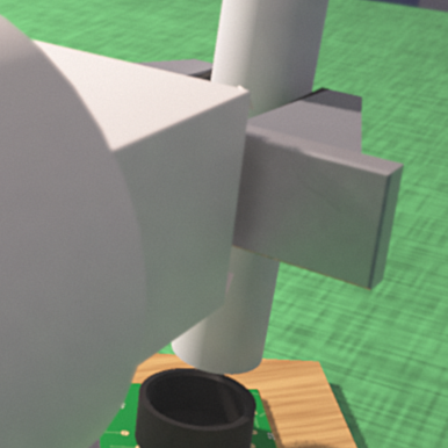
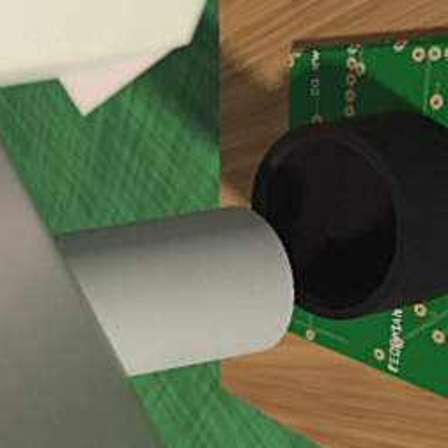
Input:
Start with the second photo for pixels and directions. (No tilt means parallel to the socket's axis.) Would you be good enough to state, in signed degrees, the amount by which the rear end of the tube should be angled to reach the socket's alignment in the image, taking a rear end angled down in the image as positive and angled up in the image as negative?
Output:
+2°
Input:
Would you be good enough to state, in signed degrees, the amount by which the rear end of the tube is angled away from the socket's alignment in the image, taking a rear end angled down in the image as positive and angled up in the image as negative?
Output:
-2°
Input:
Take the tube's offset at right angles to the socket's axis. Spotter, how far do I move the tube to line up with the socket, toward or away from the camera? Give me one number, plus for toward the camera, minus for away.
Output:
+6.9 mm
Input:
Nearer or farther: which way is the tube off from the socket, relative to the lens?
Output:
Farther
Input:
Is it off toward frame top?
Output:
No
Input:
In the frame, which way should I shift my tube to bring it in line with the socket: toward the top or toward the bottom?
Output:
top
